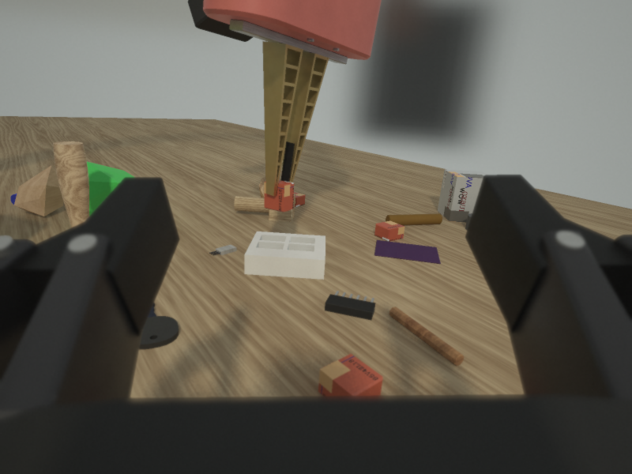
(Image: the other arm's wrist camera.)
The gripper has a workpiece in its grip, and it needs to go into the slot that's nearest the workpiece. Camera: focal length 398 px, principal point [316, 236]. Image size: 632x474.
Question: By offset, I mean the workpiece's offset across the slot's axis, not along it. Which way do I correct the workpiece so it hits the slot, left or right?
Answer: left
